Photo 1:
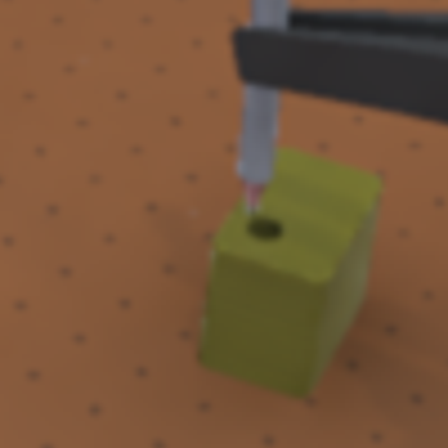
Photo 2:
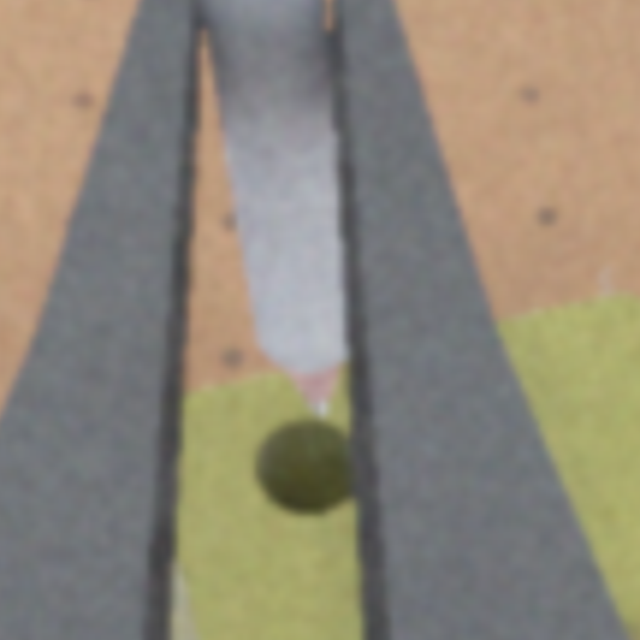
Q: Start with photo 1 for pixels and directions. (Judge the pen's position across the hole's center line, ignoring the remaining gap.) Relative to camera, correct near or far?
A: Near

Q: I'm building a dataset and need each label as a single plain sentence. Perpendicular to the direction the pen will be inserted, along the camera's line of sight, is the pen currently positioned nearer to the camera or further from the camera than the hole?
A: It is positioned further from the camera.

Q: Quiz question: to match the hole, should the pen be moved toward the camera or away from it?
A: Toward it

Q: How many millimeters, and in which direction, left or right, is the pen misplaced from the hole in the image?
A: 3.8 mm, left

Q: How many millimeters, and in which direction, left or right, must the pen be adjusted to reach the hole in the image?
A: 3.8 mm, right

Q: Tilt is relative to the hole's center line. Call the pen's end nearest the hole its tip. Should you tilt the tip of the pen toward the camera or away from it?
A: toward

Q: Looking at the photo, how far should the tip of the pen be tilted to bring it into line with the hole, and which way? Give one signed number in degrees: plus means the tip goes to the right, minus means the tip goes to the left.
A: -2.4°
